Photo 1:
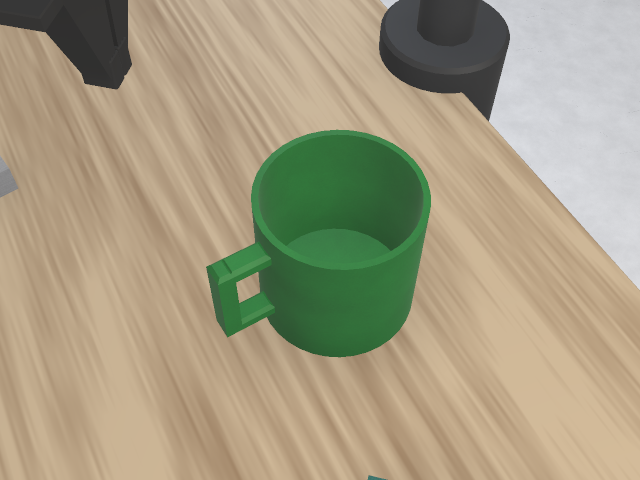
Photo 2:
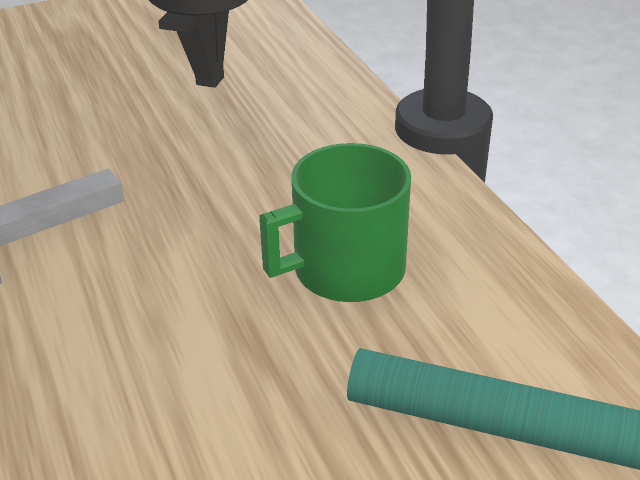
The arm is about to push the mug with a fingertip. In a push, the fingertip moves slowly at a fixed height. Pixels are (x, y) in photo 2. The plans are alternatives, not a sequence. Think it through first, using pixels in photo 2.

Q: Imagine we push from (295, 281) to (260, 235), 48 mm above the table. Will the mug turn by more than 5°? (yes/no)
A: Center of mass: (343, 231)
Looking along the push, its line passes 63 mm left of the center of mass.
Pushing on the left turns it clockwise.
Answer: yes

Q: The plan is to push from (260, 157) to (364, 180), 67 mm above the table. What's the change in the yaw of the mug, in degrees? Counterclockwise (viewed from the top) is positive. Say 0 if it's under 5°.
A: Center of mass: (343, 231)
Looking along the push, its line passes 23 mm left of the center of mass.
Pushing on the left turns it clockwise.
Answer: -28
